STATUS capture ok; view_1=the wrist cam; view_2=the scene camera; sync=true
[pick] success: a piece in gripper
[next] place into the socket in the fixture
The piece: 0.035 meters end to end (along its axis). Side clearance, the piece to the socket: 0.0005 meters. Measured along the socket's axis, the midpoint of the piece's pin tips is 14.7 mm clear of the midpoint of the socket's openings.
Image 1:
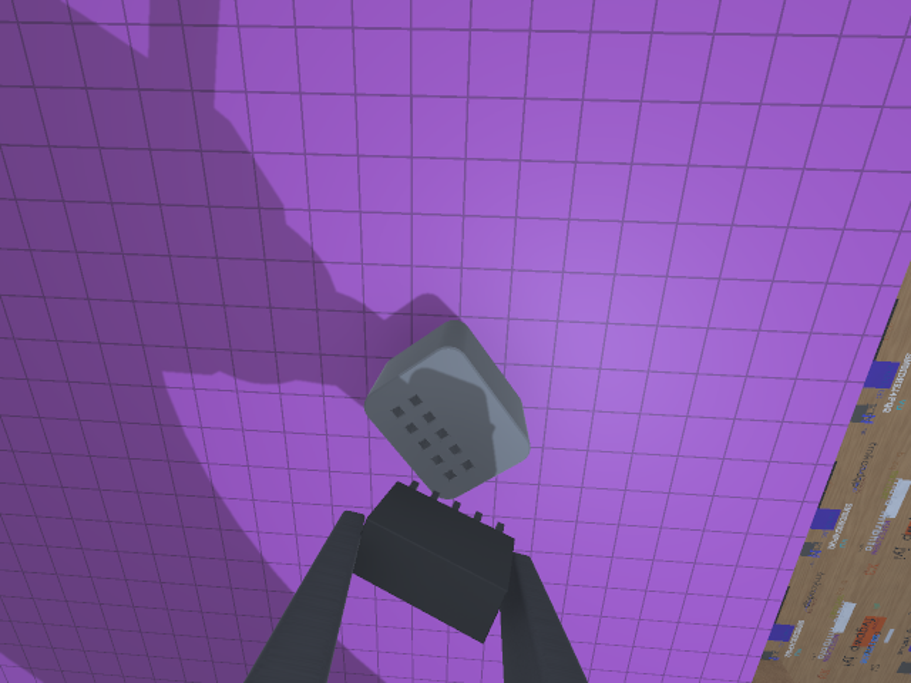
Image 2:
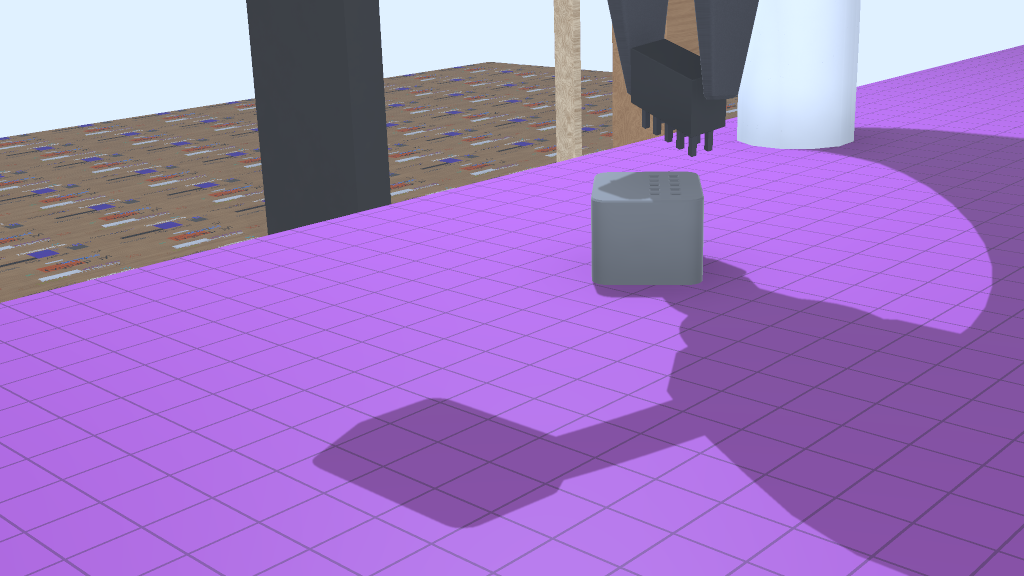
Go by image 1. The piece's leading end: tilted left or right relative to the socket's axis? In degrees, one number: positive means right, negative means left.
11

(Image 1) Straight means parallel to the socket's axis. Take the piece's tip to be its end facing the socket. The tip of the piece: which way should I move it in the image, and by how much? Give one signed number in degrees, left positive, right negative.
11°

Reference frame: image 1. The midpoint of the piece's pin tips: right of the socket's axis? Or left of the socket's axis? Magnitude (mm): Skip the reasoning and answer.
11 mm right

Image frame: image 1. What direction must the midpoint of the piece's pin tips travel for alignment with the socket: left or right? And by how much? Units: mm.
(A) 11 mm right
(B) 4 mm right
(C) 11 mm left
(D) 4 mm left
C

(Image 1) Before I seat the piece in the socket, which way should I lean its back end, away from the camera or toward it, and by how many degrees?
Away from the camera, by 12 degrees.

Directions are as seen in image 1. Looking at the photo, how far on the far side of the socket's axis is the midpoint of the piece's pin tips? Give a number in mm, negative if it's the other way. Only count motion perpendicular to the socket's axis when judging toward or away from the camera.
19

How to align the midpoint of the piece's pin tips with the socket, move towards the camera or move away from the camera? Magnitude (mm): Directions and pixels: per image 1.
19 mm towards

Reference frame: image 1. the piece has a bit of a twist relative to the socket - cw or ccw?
ccw

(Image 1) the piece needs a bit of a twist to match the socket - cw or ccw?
cw

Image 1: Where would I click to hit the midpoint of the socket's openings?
(433, 439)

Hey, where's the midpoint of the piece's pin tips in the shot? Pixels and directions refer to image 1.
(452, 514)

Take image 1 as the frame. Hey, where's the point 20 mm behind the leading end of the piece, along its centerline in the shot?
(438, 548)

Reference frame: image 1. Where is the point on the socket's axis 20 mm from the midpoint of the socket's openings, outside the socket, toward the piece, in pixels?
(426, 473)

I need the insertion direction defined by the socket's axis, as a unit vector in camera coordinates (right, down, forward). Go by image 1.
[0.06, -0.32, 0.95]

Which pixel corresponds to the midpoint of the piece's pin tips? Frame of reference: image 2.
(676, 138)

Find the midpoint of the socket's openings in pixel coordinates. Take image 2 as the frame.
(664, 184)

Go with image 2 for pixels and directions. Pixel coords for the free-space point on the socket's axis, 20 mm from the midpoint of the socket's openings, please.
(664, 134)

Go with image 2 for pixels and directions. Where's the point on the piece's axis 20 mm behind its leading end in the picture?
(677, 93)

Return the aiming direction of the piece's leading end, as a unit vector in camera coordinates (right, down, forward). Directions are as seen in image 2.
[0.06, 0.84, 0.54]

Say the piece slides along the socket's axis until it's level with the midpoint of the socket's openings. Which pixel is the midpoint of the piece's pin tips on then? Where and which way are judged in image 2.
(676, 173)

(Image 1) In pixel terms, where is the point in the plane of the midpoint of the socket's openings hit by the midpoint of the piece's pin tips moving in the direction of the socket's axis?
(455, 486)
